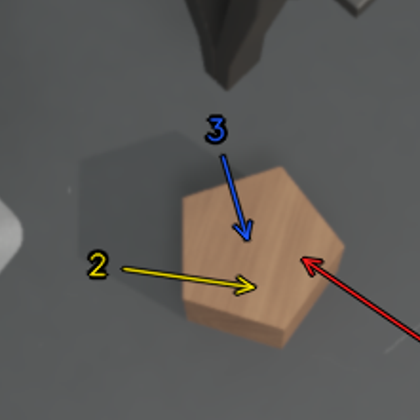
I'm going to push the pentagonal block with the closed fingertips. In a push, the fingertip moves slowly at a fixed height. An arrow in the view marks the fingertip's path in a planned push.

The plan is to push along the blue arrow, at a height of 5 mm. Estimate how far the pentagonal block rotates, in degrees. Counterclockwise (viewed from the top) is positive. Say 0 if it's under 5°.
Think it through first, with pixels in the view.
The push goes from (222, 156) to (247, 238).
In the view, it goes mostly down.
The center of mass is at (254, 260). Projected to the push's height, it's at (254, 269).
The push's line passes through the center of mass.
Pushing down, through the center of mass, slides it with almost no turn.
Answer: 0
